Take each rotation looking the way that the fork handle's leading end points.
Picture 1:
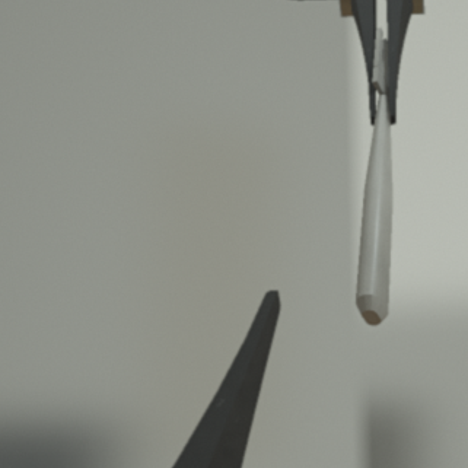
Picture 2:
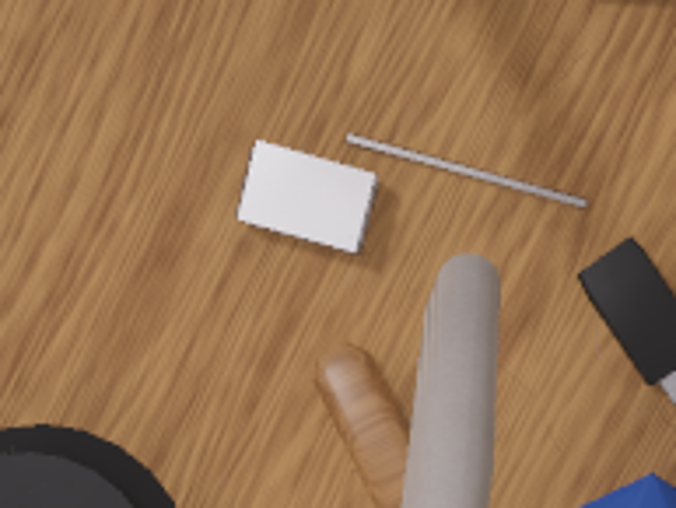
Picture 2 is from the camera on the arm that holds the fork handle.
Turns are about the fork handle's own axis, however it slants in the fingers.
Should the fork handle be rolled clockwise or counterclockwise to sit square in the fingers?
counterclockwise
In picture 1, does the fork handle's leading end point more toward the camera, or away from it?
toward
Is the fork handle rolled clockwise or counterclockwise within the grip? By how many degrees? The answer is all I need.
clockwise, 18.7°
